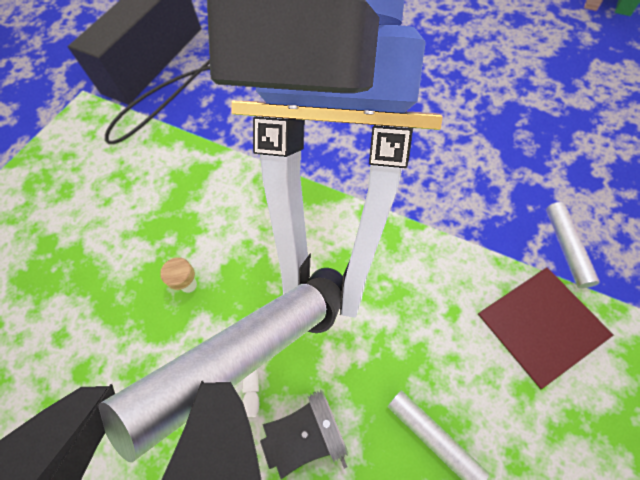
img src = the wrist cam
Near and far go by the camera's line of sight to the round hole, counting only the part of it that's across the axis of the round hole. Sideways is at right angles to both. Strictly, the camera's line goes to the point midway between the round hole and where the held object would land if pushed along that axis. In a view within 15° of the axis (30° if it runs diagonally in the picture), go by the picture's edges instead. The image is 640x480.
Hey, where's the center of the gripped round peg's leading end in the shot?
x=309, y=303

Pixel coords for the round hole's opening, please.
x=313, y=313

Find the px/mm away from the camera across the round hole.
1.7

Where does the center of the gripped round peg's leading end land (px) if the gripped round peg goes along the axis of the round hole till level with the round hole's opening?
x=321, y=281

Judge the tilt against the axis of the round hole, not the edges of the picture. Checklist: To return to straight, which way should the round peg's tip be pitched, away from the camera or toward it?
The tip should be pitched 12° away from the camera.

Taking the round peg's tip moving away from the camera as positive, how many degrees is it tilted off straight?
-12°

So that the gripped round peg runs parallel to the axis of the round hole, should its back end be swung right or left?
right

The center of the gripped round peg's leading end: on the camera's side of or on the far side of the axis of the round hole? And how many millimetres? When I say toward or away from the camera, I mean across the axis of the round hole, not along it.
camera's side, 17.8 mm
